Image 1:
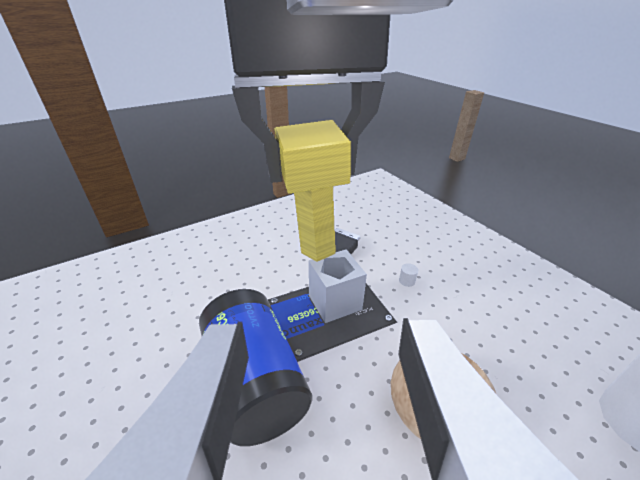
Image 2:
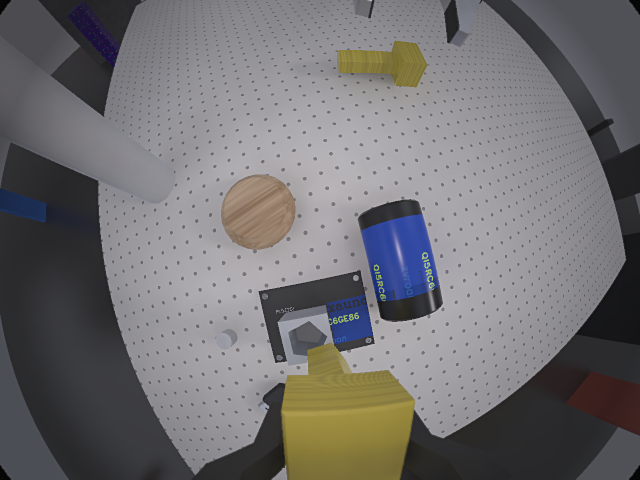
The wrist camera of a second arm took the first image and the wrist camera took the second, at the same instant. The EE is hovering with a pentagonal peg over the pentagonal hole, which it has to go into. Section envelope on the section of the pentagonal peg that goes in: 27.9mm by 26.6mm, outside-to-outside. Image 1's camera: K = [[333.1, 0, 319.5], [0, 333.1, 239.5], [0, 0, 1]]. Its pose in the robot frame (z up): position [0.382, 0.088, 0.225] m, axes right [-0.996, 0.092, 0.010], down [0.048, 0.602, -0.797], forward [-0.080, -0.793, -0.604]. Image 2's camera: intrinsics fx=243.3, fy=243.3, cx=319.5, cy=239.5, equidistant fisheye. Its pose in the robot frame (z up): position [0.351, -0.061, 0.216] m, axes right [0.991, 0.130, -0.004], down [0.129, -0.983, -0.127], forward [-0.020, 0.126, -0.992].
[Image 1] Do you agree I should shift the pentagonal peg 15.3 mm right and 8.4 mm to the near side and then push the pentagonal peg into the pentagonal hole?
Not yet. Tilt the pentagonal peg's back end 4° right, pivoting on its leading end. Twist it 12° counterclockwise, as seen from its back end. Then make that move, and guide it straight in.
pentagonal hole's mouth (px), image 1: (337, 267)
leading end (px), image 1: (318, 249)
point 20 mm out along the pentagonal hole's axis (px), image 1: (338, 247)
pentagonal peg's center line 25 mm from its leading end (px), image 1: (316, 224)
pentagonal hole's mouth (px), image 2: (307, 340)
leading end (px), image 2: (324, 361)
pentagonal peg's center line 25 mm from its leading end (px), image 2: (328, 376)
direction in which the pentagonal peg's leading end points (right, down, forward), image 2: [-0.06, 0.13, 0.99]
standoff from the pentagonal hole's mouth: 10.5 mm
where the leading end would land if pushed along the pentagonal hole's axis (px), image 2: (324, 356)
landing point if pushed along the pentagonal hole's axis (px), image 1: (318, 259)
